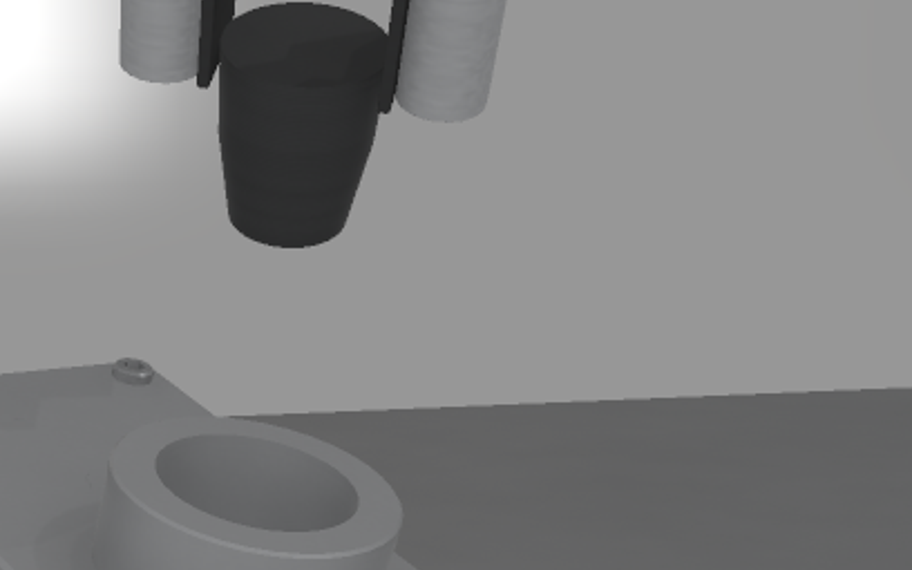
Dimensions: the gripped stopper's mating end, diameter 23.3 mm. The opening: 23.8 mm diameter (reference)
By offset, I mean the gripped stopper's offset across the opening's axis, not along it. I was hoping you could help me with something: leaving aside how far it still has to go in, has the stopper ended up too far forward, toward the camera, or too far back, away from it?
back
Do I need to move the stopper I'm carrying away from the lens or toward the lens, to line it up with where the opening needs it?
I need to move it toward the lens.
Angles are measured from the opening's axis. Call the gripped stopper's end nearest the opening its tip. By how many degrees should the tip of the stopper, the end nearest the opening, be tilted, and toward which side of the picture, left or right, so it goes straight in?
6° to the left
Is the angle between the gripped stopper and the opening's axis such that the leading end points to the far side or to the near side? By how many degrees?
Far side, 16 degrees
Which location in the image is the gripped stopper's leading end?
(287, 214)
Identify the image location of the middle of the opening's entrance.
(256, 480)
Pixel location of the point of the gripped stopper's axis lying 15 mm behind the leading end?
(296, 128)
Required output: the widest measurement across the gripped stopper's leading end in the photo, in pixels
119 px
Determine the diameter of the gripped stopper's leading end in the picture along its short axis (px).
66 px
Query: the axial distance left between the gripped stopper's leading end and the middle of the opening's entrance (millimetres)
3.4 mm
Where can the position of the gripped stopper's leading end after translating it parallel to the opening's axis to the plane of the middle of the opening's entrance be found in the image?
(282, 235)
